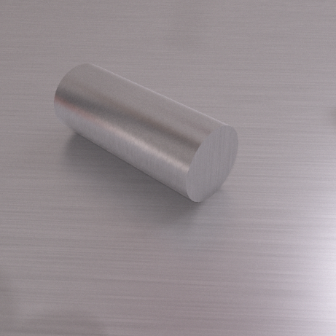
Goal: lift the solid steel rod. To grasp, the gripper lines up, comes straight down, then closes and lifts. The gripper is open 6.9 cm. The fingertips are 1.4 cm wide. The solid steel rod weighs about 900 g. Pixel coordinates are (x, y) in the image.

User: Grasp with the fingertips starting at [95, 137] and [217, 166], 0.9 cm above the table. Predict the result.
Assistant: A finger hits the solid steel rod on the way in.
